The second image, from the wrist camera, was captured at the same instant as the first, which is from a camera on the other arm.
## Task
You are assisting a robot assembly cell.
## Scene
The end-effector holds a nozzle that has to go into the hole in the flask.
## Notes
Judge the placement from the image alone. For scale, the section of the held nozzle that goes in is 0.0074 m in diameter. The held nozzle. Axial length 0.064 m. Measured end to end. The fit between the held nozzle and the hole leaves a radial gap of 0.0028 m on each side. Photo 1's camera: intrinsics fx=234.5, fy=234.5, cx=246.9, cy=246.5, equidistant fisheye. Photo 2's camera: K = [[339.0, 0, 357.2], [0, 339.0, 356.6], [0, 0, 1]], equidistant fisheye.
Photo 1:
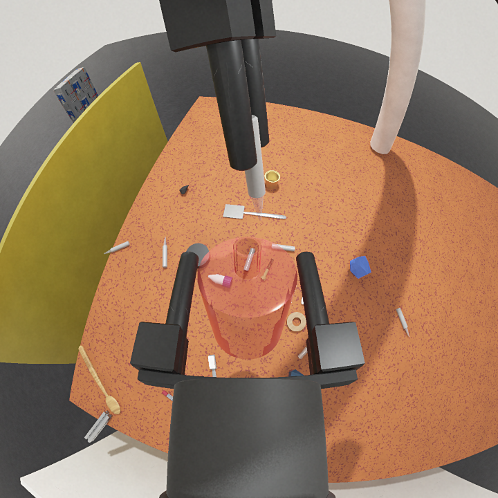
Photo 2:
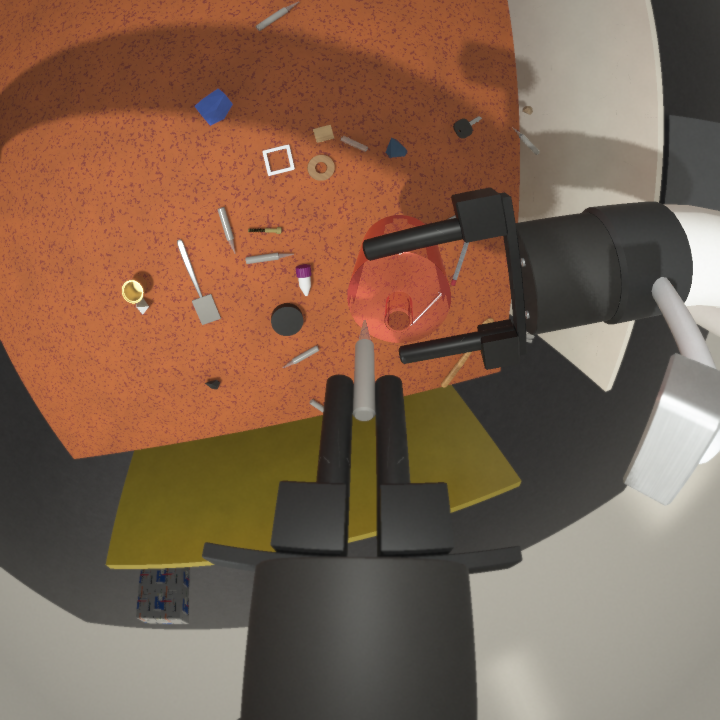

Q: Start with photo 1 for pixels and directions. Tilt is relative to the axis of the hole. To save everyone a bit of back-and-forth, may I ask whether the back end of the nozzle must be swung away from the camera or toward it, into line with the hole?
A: Away

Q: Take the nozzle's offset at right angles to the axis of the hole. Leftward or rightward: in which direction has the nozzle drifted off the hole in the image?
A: Rightward

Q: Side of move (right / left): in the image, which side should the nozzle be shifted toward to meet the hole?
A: Left

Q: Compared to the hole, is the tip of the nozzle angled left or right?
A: Right.

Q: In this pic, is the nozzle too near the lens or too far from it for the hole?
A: Too far

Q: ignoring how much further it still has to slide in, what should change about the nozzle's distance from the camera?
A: make it closer

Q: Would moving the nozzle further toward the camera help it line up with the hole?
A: Yes
